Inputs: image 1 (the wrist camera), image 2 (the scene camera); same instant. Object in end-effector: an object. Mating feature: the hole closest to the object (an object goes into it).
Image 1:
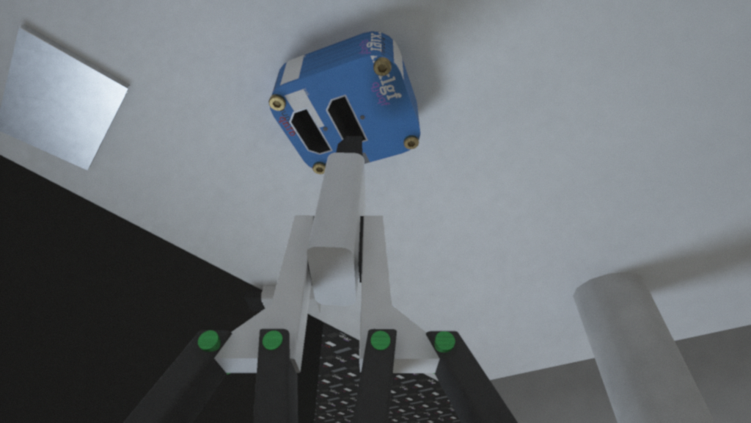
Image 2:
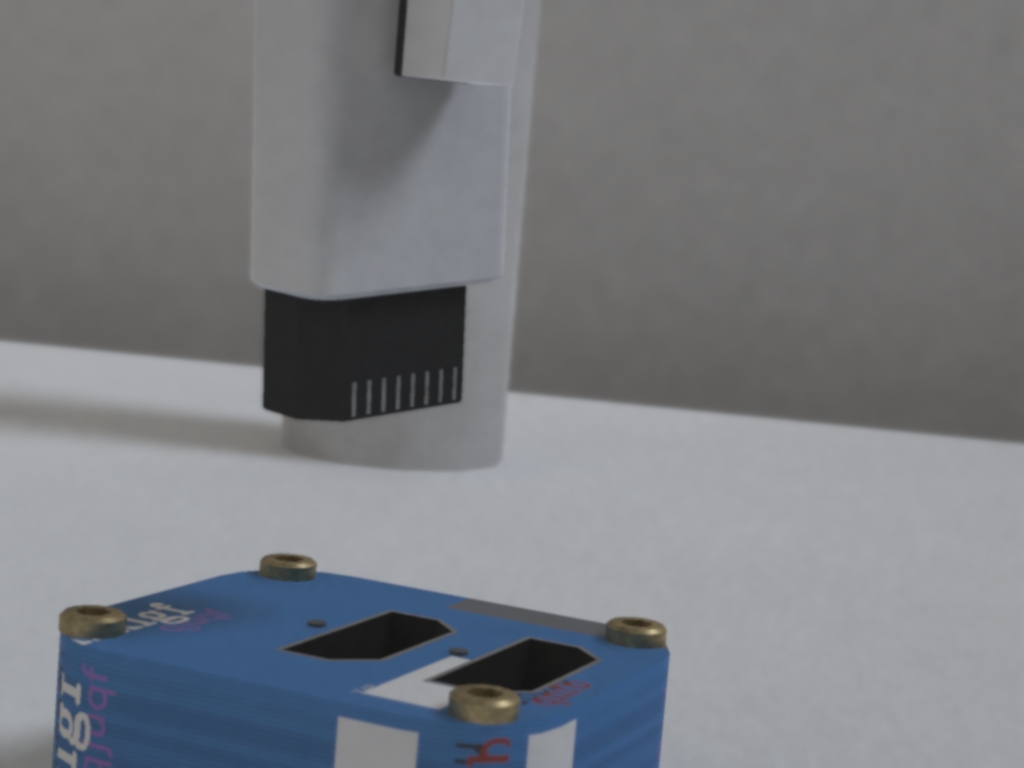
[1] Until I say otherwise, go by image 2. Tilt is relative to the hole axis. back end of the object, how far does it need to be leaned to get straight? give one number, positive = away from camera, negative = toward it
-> +6°

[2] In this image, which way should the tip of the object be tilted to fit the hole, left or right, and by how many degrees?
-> Left, 3 degrees

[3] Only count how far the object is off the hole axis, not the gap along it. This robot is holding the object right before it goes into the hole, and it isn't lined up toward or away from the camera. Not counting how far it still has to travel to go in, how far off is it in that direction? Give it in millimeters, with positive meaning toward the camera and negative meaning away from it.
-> -2 mm

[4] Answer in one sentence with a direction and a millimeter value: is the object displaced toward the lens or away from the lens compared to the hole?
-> It is displaced 2 mm away from the lens.

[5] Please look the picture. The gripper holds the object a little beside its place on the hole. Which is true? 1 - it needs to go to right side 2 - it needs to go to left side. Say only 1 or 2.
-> 1
